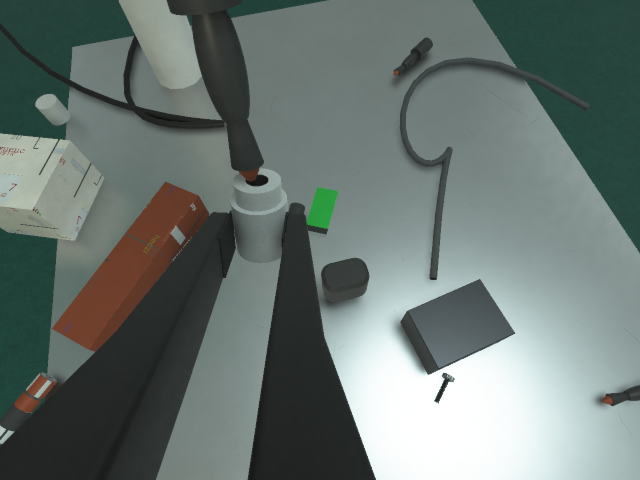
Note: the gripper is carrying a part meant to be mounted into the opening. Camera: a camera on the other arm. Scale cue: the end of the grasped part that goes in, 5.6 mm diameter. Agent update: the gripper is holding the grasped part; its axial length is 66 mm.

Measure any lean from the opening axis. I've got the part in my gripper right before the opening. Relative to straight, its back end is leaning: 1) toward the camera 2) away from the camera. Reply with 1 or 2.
1
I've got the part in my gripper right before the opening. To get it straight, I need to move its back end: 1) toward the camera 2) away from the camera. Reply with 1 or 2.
2
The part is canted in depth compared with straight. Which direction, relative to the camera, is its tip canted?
Away from the camera
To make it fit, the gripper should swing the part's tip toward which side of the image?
Left
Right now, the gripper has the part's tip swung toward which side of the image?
Right
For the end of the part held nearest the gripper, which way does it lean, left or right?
left
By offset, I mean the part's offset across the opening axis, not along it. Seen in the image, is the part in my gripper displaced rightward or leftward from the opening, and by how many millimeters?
Leftward, 1 mm
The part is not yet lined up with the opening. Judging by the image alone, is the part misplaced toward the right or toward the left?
Toward the left
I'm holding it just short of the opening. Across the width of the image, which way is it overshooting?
To the left.
